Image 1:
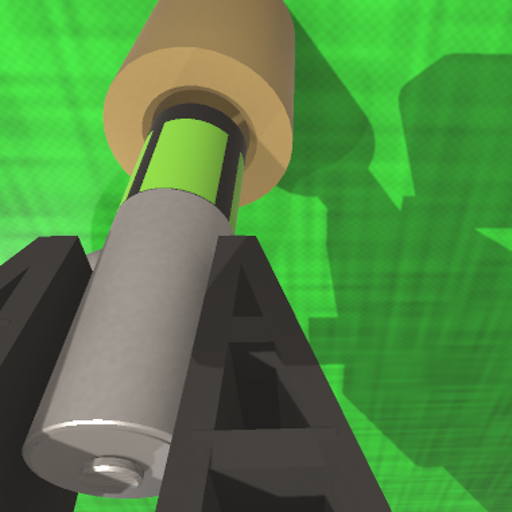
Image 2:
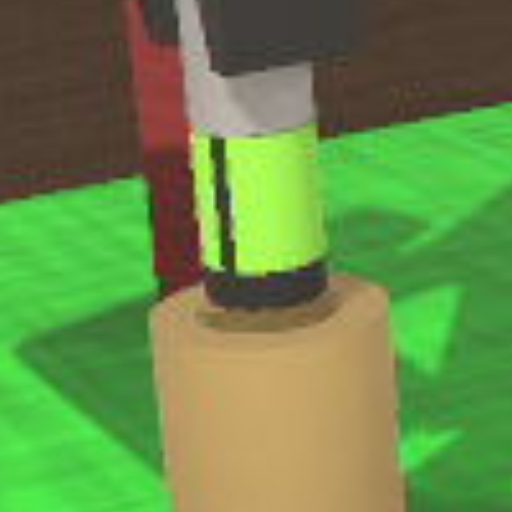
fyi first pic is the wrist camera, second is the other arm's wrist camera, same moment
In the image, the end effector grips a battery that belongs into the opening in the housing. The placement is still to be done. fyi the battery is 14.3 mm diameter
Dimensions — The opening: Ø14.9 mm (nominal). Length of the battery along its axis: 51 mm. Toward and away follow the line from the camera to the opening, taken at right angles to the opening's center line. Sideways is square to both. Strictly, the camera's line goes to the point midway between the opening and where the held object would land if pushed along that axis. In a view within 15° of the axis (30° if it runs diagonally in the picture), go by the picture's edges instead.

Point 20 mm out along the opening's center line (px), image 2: (253, 141)
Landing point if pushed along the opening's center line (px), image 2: (268, 309)
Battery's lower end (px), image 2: (267, 292)
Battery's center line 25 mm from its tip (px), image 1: (168, 260)
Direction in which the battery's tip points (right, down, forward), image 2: [0.08, 0.90, 0.42]
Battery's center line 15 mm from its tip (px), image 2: (255, 167)
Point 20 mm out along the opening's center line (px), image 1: (178, 222)
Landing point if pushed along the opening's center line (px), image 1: (200, 138)
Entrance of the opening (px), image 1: (200, 138)
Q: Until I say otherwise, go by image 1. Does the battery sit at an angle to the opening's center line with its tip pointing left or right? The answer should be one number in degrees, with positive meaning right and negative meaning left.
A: 0.1
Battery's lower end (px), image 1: (198, 145)
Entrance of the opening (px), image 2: (268, 309)
